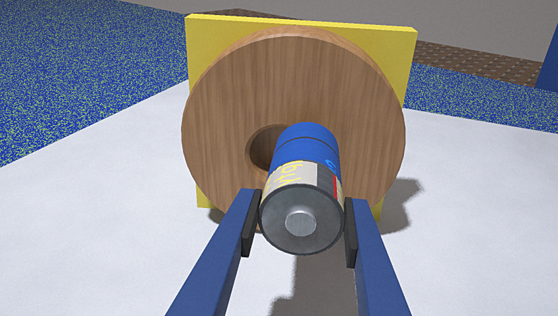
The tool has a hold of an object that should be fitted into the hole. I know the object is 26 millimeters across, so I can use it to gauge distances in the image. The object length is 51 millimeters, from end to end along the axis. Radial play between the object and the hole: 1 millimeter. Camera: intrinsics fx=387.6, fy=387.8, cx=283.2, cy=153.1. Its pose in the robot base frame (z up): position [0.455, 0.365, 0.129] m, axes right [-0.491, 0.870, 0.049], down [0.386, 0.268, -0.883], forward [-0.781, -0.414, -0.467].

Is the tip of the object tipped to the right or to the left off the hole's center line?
right
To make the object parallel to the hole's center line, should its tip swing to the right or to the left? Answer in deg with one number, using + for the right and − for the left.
-1.9
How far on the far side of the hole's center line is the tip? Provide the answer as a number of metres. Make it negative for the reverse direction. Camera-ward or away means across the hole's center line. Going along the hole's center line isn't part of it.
-0.010
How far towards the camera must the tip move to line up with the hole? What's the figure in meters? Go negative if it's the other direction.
-0.010
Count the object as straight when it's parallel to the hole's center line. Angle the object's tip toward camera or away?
toward
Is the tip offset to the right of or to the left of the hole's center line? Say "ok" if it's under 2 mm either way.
right
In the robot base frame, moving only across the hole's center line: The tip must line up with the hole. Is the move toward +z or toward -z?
-z
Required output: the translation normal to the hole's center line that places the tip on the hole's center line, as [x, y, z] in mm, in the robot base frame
[5.1, -10.5, -9.9]
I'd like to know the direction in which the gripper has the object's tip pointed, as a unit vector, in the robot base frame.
[-0.91, -0.41, -0.04]
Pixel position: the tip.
(306, 151)
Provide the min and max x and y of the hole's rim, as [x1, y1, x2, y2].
[249, 128, 310, 182]
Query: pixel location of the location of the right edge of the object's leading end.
(338, 154)
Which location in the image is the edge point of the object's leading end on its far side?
(304, 178)
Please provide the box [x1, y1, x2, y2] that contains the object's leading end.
[275, 121, 338, 178]
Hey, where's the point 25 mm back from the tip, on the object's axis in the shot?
(304, 180)
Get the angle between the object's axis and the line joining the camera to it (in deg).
24.9°
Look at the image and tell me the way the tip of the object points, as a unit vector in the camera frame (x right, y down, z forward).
[0.09, -0.43, 0.90]
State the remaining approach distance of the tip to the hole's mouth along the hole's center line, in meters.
0.012 m
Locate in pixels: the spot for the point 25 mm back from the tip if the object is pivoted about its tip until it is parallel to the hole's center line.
(306, 183)
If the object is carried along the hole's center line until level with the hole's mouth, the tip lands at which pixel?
(307, 138)
